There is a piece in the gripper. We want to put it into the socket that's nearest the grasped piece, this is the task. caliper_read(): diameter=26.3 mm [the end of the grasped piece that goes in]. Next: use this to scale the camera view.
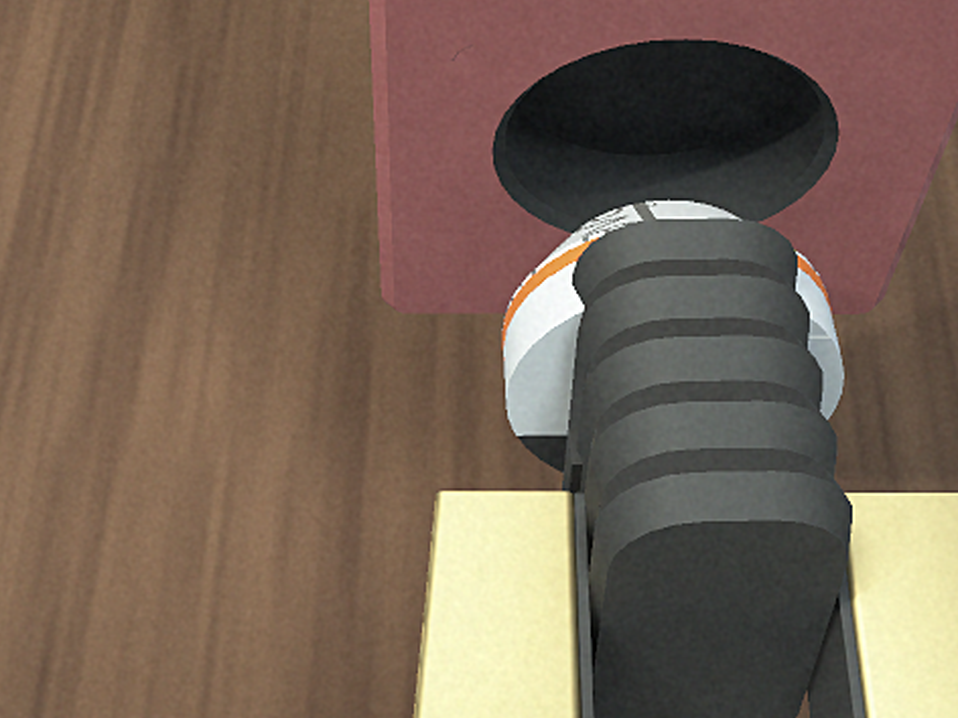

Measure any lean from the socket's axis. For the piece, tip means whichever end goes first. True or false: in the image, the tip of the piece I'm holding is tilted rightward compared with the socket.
False
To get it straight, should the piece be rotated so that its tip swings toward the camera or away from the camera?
Toward the camera
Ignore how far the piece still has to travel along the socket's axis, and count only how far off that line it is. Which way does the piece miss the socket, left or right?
left
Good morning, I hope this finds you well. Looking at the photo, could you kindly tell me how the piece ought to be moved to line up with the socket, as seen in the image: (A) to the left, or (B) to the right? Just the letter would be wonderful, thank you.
B
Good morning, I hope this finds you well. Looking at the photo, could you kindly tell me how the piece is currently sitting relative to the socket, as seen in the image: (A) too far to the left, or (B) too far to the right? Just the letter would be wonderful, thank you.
A
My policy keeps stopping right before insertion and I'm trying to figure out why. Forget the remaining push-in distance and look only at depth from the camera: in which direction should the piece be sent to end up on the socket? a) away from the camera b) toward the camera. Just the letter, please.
b
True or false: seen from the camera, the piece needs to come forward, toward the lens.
True
